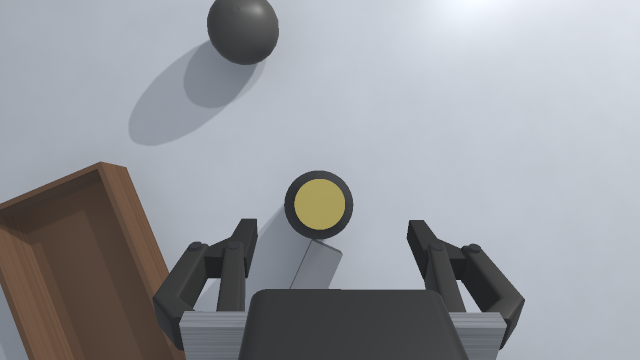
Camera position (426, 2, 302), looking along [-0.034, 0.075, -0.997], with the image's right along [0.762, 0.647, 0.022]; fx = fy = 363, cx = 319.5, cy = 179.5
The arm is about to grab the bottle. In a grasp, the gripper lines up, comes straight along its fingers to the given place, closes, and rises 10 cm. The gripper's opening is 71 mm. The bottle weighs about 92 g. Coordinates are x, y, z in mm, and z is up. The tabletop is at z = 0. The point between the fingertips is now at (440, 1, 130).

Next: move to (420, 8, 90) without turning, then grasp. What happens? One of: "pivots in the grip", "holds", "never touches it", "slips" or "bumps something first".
holds
